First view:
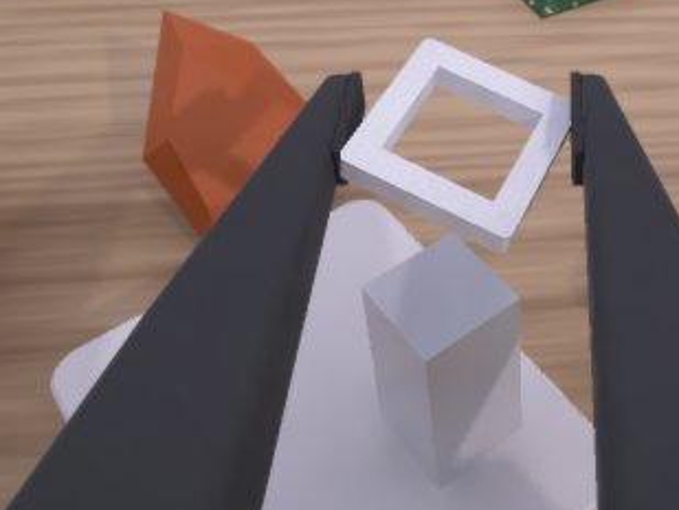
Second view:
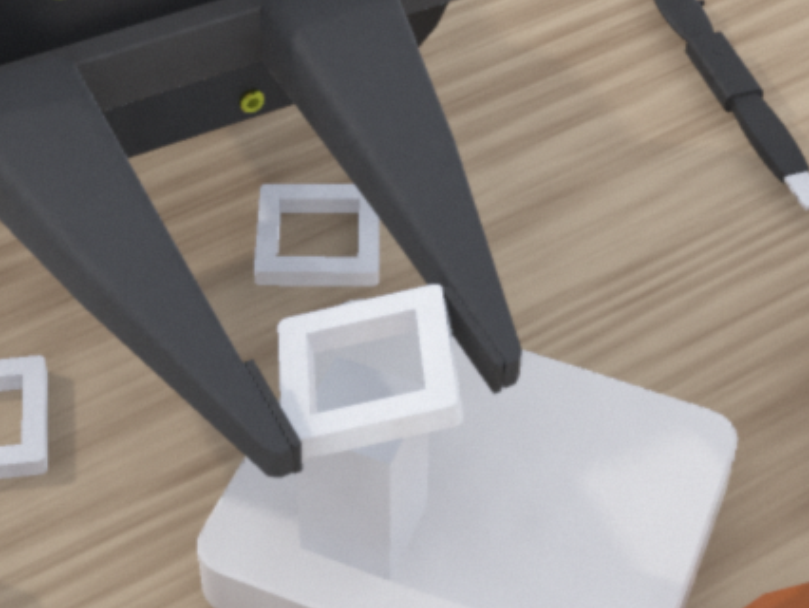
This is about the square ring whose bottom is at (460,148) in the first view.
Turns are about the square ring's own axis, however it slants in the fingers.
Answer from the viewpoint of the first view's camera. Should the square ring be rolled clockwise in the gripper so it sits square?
No

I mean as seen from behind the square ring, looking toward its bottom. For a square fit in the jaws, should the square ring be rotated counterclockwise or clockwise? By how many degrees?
23.2 deg counterclockwise
